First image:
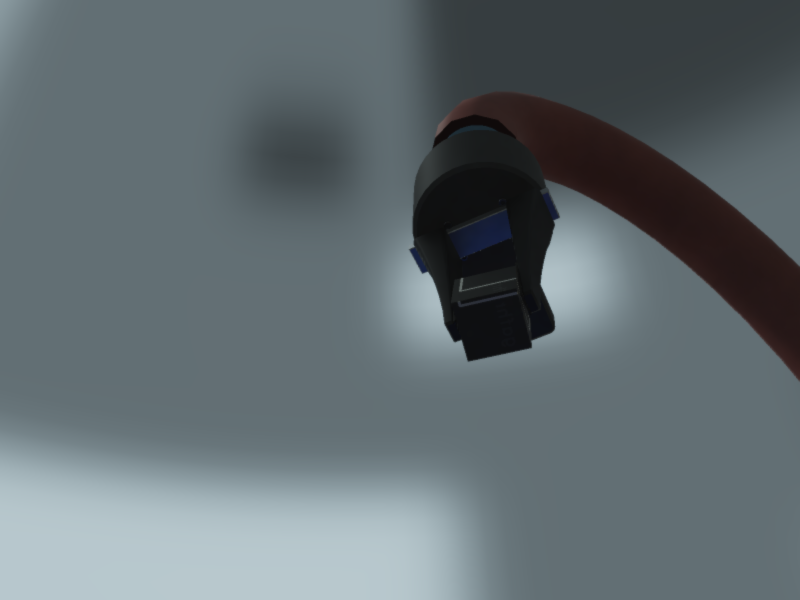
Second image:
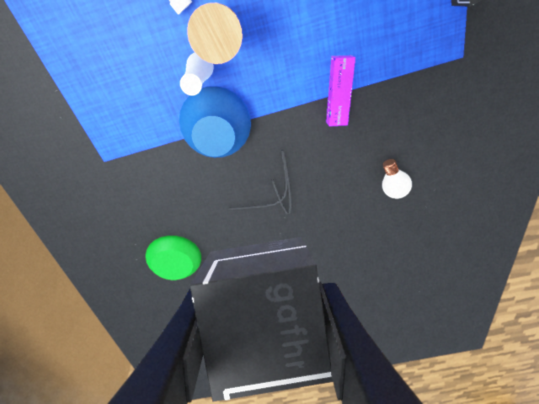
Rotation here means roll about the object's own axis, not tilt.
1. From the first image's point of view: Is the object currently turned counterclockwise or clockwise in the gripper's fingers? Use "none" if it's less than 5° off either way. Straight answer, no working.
Clockwise
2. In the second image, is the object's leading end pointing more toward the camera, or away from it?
Away
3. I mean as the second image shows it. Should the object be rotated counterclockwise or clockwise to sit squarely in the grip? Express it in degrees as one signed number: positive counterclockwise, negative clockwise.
-9
